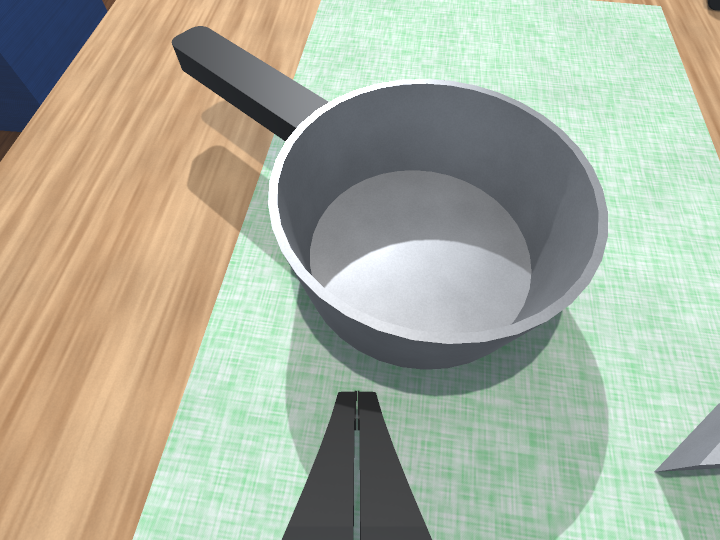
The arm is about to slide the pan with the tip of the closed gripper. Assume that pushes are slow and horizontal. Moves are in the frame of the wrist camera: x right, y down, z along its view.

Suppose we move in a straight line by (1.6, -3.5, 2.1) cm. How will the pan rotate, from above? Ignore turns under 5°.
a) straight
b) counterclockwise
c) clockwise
a

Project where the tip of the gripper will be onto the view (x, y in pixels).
(394, 296)
